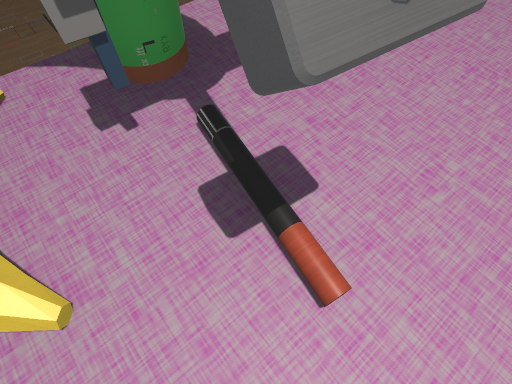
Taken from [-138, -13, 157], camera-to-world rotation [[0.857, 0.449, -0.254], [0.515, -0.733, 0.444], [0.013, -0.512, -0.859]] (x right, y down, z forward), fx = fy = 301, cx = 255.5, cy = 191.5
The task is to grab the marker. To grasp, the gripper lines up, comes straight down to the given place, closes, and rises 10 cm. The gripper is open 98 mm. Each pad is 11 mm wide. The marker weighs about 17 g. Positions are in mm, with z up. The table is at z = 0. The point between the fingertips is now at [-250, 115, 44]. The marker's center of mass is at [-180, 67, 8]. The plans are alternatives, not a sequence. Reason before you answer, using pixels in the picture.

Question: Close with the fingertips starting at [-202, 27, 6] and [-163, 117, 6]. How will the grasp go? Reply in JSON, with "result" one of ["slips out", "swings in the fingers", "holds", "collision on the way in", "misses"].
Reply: Open fingertips: [188, 228] and [322, 147]
Their height above the table: 6 mm
Way in: clear.
The fingers overlap it by 11 mm from their tips.
Width at the pads: 16 mm
Once gripped, the pads press on it head-on.
Weight: about 17 g
Center of mass: [261, 190], 5 mm horizontally from the middle of where it's gripped
The pads can hold that.
Answer: {"result": "holds"}

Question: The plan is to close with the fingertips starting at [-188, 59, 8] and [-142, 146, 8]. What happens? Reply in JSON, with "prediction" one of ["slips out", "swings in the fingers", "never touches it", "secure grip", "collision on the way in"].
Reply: Open fingertips: [243, 194] and [371, 129]
Their height above the table: 8 mm
Way in: clear.
The fingers overlap it by 9 mm from their tips.
Width at the pads: 15 mm
Once gripped, the pads press on it about 5° from head-on.
Weight: about 17 g
Center of mass: [261, 190], 4 mm horizontally from the middle of where it's gripped
The pads can hold that.
Answer: {"prediction": "secure grip"}

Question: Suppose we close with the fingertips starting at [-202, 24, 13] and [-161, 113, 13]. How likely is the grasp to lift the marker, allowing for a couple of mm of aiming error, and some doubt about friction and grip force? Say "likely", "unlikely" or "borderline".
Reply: Open fingertips: [182, 227] and [325, 145]
Their height above the table: 13 mm
Way in: clear.
The fingers overlap it by 3 mm from their tips.
They meet a corner or a slope.
That's too steep for friction to hold.
Answer: unlikely

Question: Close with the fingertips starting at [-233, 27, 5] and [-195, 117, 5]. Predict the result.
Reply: Open fingertips: [145, 201] and [280, 128]
Their height above the table: 5 mm
Way in: clear.
The fingers overlap it by 11 mm from their tips.
Width at the pads: 16 mm
Once gripped, the pads press on it head-on.
Weight: about 17 g
Center of mass: [261, 190], 34 mm horizontally from the middle of where it's gripped
The pads can hold that.
Answer: It's held firmly, and lifts cleanly.

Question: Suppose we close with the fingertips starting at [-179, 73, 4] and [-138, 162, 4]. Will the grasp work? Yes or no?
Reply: Open fingertips: [267, 187] and [382, 120]
Their height above the table: 4 mm
Way in: a finger hits the marker at [264, 186].
Answer: No

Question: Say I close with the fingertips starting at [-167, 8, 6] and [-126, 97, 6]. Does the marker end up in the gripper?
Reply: Open fingertips: [222, 292] and [366, 195]
Their height above the table: 6 mm
Way in: clear.
The fingers overlap it by 10 mm from their tips.
Width at the pads: 16 mm
Once gripped, the pads press on it head-on.
Weight: about 17 g
Center of mass: [261, 190], 36 mm horizontally from the middle of where it's gripped
The pads can hold that.
Answer: Yes.

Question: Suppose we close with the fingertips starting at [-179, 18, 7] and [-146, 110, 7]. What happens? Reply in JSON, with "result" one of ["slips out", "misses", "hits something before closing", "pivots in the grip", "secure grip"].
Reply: Open fingertips: [212, 262] and [344, 166]
Their height above the table: 7 mm
Way in: clear.
The fingers overlap it by 10 mm from their tips.
Width at the pads: 16 mm
Once gripped, the pads press on it head-on.
Weight: about 17 g
Center of mass: [261, 190], 17 mm horizontally from the middle of where it's gripped
The pads can hold that.
Answer: {"result": "secure grip"}
